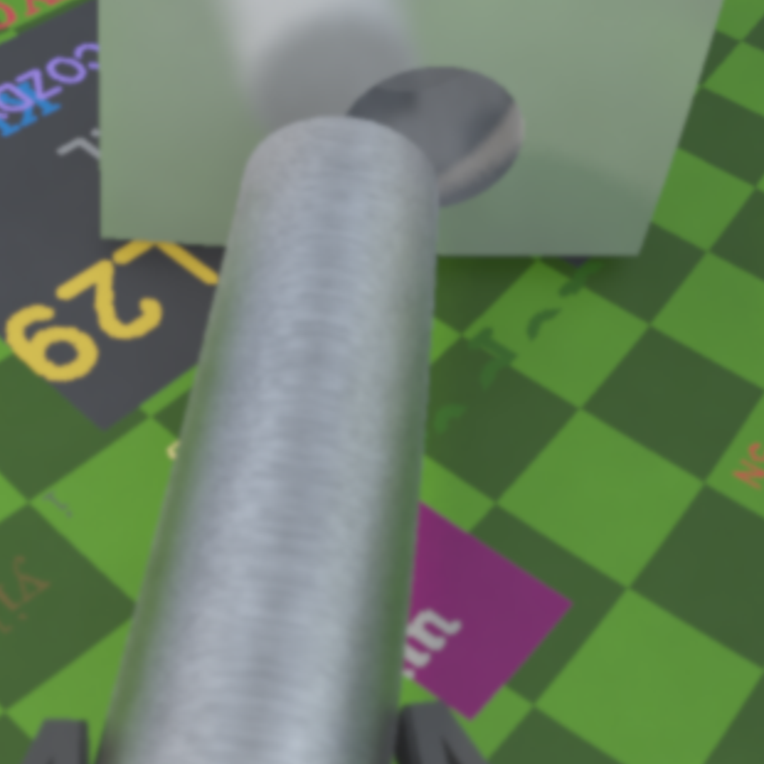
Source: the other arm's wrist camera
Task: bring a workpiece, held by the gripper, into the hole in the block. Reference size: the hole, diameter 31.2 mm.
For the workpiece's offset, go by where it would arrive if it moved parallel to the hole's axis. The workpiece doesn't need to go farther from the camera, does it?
Yes, it does.
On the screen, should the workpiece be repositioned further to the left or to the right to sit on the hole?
It should be repositioned further to the right.
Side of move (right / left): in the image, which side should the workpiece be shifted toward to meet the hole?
Right
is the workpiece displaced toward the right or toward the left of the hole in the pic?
toward the left
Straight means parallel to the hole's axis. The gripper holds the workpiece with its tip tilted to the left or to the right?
The tip is tilted to the right.
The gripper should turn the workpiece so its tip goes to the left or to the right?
So the tip goes to the left.
